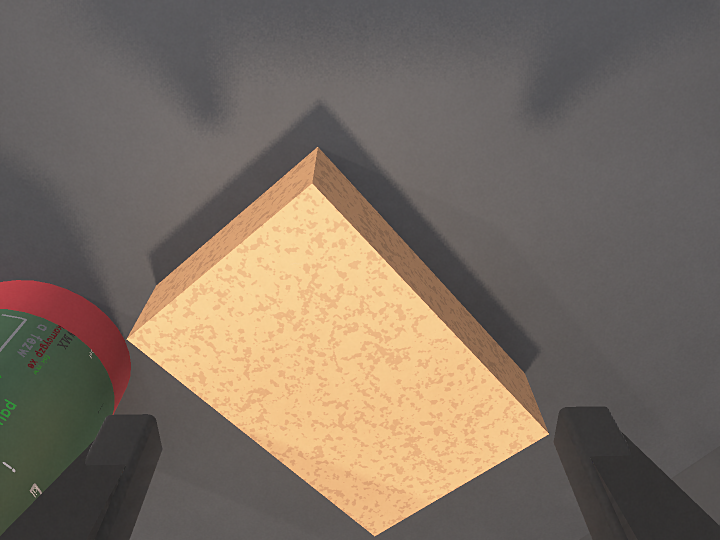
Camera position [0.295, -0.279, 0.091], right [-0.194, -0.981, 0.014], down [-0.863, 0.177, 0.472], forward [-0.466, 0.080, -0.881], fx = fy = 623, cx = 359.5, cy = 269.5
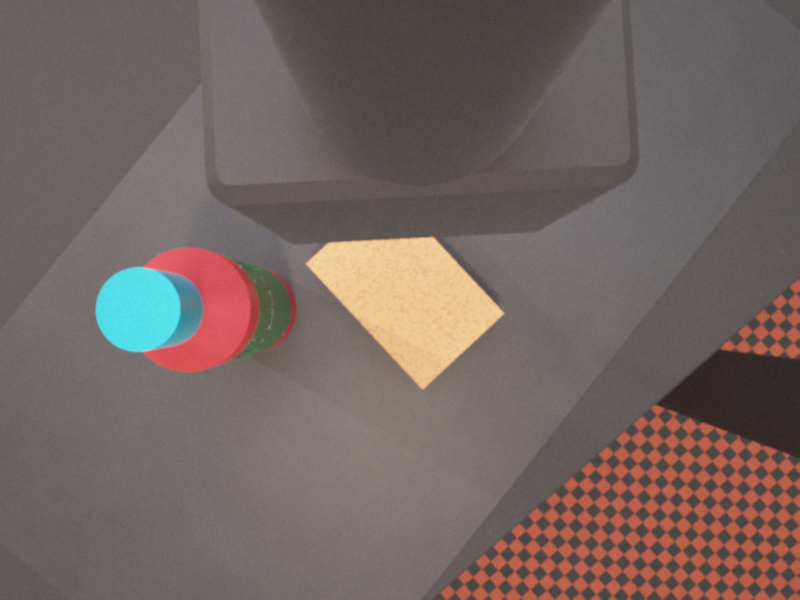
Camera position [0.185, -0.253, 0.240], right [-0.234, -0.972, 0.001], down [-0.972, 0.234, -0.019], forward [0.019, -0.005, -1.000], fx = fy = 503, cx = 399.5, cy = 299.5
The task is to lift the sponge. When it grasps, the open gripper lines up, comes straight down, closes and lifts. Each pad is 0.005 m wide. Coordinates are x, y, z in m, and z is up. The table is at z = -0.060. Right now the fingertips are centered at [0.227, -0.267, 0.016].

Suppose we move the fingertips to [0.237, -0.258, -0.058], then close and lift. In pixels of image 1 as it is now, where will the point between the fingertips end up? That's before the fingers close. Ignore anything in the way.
[314, 203]

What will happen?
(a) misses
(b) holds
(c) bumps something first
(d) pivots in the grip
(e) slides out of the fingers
e
